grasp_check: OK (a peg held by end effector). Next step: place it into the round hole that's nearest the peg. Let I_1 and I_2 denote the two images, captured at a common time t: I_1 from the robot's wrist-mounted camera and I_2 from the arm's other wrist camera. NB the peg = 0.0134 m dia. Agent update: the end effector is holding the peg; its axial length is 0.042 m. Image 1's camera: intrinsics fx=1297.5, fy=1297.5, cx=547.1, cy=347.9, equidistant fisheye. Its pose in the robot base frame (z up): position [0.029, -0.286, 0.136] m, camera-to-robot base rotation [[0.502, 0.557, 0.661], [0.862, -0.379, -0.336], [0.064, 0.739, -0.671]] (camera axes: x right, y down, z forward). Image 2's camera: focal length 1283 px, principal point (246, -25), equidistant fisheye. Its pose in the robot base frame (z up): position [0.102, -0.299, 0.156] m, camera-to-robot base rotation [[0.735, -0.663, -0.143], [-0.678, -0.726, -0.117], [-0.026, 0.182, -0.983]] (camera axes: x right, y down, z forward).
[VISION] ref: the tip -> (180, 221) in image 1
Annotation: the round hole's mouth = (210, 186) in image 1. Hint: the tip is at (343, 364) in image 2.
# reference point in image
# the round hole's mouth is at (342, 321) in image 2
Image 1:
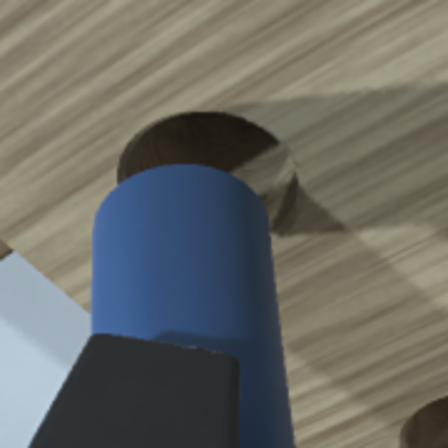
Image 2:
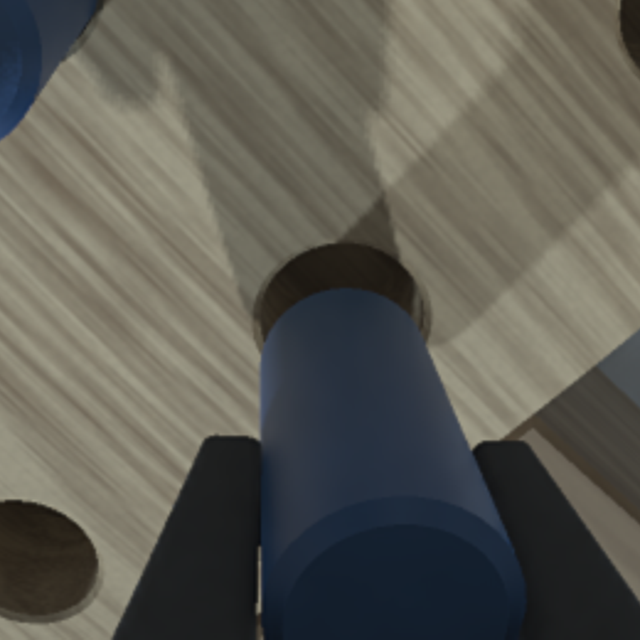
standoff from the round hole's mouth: 4 mm
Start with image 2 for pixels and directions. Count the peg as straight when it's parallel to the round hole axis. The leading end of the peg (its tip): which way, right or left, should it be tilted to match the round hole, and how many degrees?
Right, 2°
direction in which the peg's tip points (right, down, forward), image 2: [0.01, -0.02, 1.00]
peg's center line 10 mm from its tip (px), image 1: (185, 320)
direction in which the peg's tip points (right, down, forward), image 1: [-0.22, -0.76, 0.62]
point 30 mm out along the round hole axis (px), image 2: (362, 528)
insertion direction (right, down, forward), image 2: [0.03, -0.18, 0.98]
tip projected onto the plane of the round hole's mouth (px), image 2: (341, 340)
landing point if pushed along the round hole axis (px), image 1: (188, 183)
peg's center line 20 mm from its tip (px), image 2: (362, 458)
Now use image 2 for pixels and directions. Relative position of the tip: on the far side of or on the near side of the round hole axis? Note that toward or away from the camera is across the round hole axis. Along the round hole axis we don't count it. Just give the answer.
far side
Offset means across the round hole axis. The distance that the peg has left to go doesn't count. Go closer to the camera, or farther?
Closer.
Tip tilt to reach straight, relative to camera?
9° toward the camera.
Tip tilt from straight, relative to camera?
9° away from the camera.
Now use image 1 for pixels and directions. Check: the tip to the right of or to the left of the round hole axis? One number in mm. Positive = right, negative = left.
-2
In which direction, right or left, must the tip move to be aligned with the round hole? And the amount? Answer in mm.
right, 2 mm
